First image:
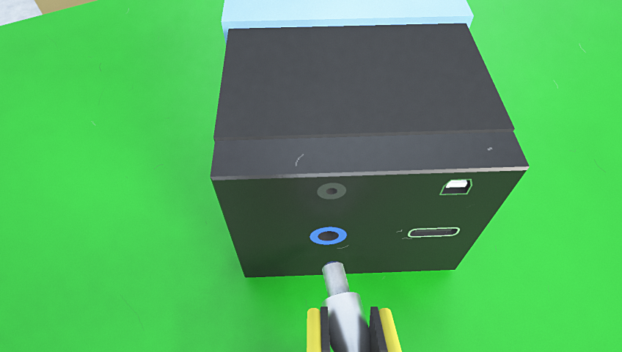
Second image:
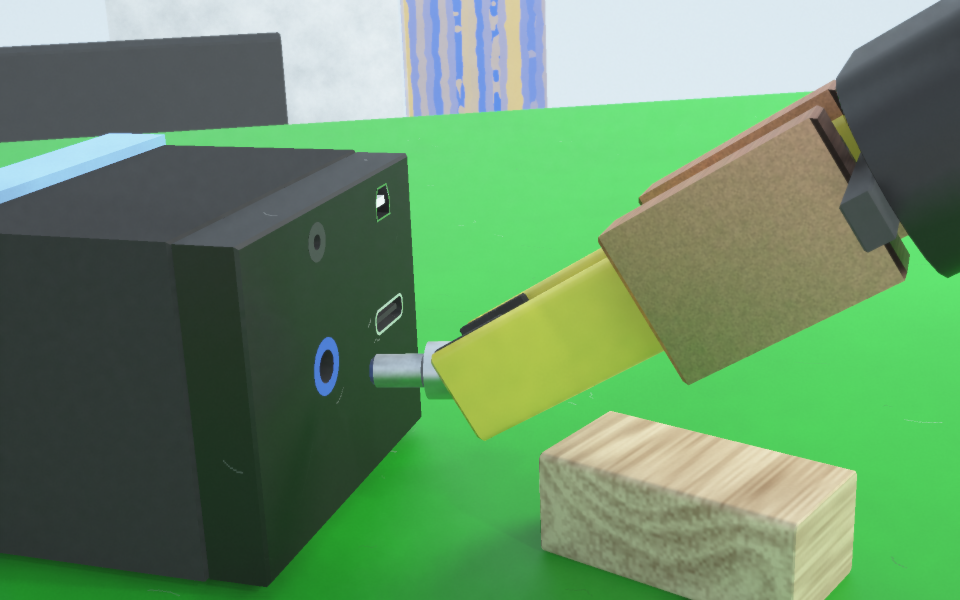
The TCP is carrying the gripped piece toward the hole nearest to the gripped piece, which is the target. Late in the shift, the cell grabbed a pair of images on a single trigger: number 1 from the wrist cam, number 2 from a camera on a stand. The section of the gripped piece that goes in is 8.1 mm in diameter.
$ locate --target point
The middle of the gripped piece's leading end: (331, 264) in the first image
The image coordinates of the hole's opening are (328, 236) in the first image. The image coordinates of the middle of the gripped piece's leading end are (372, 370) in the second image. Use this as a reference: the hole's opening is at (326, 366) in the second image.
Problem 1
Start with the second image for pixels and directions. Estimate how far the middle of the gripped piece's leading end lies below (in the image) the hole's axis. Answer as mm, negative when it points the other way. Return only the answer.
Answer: +0.1
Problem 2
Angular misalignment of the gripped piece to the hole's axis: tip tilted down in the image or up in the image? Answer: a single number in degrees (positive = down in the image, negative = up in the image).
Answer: +4.8
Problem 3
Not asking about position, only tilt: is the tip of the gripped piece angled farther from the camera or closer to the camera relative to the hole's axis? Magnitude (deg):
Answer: 7.6° closer
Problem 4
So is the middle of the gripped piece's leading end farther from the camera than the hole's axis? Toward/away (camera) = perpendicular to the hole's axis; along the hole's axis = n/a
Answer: Yes
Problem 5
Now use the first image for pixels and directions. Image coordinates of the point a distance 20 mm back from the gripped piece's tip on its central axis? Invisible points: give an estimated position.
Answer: (344, 317)
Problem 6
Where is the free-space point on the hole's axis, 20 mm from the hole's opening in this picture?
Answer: (331, 285)
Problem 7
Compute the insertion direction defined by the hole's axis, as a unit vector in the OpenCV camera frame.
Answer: [-0.04, -0.81, 0.59]
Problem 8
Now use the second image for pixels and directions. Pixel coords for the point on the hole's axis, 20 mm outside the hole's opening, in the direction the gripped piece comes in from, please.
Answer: (403, 372)
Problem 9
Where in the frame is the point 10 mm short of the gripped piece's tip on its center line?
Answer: (412, 370)
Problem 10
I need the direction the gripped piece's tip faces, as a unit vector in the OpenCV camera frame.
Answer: [-0.99, 0.01, 0.17]
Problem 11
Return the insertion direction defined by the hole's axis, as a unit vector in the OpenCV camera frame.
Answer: [-0.95, -0.06, 0.30]
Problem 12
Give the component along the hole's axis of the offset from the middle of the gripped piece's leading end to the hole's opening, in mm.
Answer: 11.7
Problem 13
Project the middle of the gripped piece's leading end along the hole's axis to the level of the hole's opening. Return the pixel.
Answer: (327, 367)
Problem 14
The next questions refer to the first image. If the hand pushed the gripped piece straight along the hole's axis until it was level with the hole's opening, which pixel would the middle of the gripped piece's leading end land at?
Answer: (329, 236)
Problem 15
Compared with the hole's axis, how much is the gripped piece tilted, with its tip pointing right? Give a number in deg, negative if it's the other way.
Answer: -9.0
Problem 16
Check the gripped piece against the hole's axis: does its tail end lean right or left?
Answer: Right
